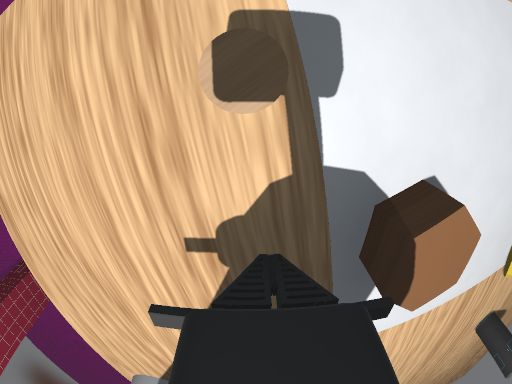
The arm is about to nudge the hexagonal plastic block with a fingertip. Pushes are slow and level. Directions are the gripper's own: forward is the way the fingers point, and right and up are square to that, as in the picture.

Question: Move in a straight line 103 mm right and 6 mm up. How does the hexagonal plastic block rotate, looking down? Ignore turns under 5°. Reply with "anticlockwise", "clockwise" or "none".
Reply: none
